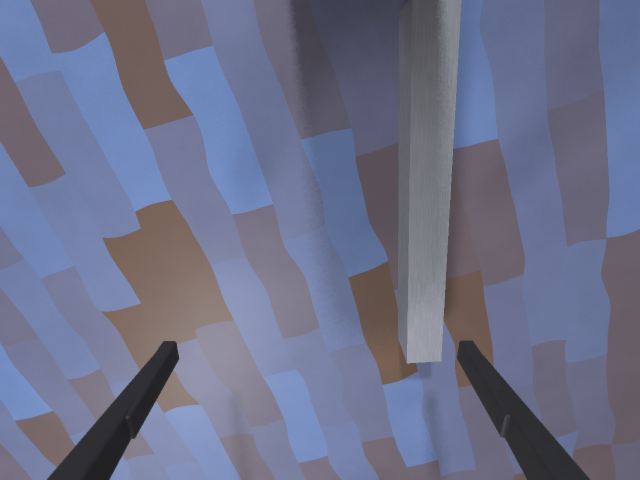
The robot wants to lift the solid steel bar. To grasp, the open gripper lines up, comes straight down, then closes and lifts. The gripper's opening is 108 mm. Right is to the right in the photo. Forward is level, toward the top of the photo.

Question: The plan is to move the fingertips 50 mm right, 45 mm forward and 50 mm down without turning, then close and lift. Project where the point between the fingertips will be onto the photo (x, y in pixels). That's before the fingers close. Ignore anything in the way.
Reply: (423, 203)

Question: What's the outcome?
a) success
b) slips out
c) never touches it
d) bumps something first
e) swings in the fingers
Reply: a
